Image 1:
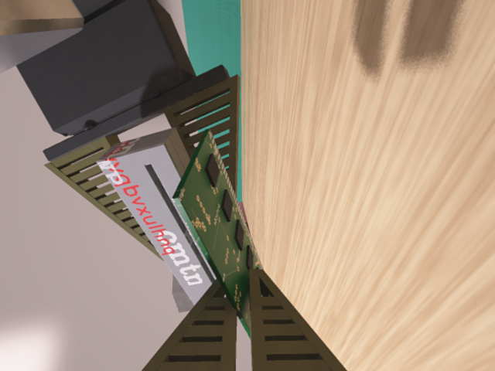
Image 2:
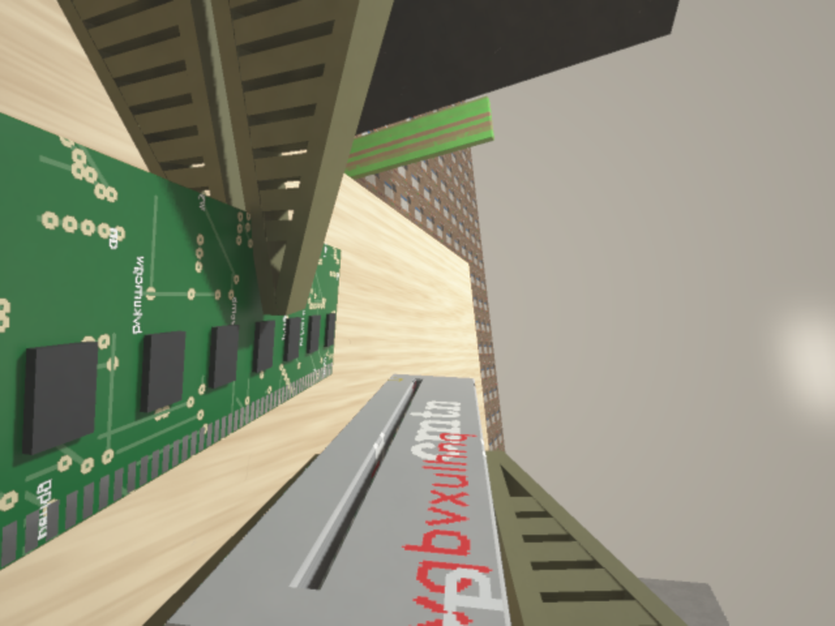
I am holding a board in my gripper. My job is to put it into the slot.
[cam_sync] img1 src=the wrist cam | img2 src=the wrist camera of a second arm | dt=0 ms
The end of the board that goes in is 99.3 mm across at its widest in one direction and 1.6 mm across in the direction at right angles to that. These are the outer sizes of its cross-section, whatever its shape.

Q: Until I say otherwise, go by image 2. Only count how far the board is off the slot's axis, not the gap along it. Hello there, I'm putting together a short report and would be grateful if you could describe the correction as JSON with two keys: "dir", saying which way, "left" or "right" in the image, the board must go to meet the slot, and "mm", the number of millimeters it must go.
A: {"dir": "right", "mm": 28.0}
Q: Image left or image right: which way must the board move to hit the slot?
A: Image right
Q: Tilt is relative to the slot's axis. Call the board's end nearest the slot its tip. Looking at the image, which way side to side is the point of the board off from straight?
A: Left
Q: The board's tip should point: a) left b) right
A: b
